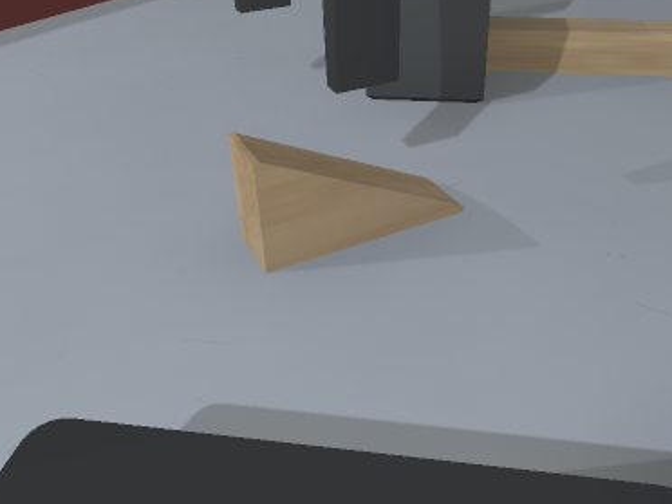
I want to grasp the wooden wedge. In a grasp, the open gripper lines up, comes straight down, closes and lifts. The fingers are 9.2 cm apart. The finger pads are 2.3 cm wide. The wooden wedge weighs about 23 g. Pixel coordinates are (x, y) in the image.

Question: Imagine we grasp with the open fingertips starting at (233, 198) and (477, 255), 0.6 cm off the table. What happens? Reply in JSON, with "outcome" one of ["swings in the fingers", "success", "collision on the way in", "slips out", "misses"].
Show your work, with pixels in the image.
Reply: Way in: clear.
The fingers overlap it by 3.3 cm from their tips.
Width at the pads: 4.0 cm
Once gripped, the pads press on it head-on.
Weight: about 23 g
Center of mass: (324, 199), 0.2 cm horizontally from the middle of where it's gripped
The pads can hold that.
Answer: {"outcome": "success"}
